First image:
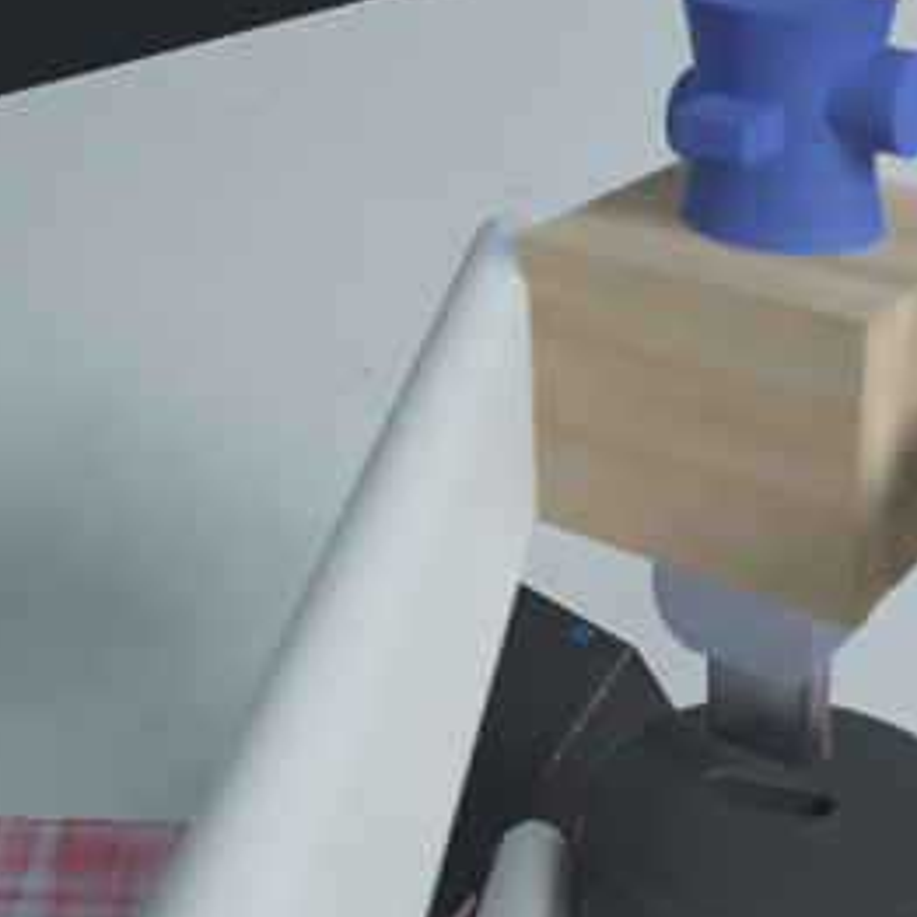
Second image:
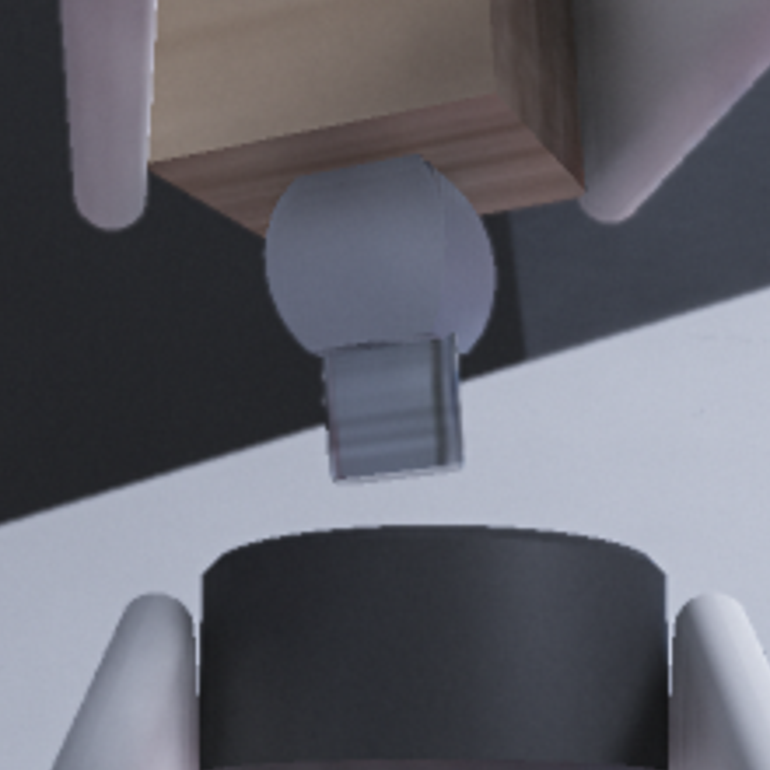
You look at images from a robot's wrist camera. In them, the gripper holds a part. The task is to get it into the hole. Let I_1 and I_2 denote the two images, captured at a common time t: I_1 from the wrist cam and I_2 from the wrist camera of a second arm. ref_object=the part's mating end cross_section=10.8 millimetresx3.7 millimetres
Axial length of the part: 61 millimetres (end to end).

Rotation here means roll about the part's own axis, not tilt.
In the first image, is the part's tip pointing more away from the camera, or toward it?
away

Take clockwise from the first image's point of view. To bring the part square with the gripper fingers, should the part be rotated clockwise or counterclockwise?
counterclockwise
